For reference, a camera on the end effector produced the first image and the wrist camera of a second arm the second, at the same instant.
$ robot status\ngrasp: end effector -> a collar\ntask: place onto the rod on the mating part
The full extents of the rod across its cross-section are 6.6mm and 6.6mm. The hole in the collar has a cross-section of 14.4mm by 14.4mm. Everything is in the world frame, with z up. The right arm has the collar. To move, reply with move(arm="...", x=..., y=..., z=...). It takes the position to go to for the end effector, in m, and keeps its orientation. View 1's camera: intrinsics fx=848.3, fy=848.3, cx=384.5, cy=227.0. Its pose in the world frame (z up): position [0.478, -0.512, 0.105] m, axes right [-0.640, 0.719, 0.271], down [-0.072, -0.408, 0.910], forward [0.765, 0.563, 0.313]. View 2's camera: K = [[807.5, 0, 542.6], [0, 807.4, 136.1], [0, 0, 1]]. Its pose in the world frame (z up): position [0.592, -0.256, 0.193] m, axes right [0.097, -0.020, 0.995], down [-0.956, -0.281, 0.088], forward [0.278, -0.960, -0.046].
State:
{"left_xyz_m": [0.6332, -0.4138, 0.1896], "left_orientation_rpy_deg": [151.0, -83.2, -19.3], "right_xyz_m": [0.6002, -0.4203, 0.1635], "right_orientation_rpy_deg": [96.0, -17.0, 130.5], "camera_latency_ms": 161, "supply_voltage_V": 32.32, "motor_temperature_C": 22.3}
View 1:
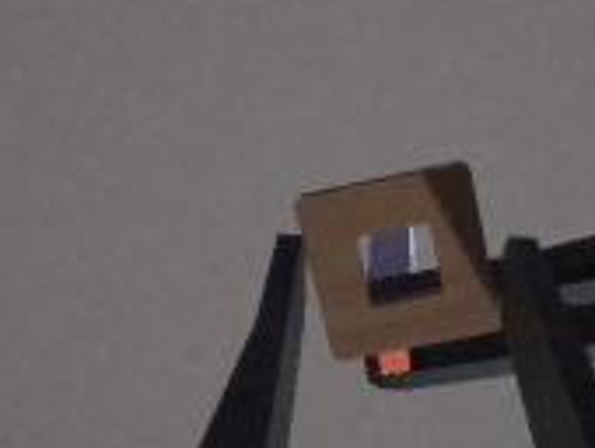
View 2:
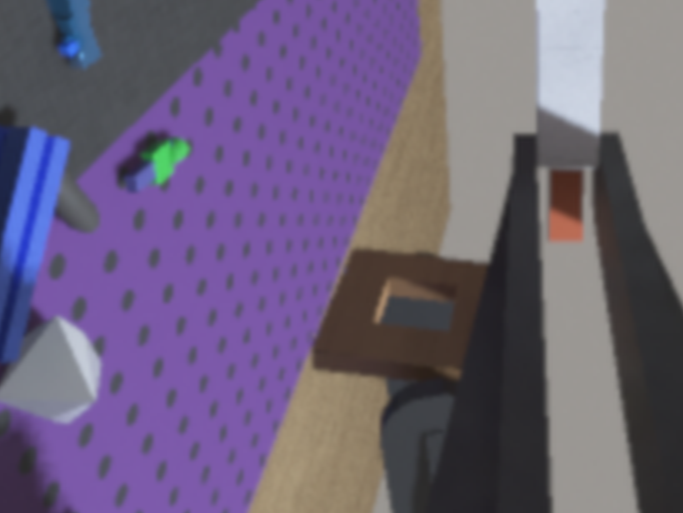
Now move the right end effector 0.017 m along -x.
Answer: move(arm="right", x=0.5832, y=-0.4203, z=0.1635)
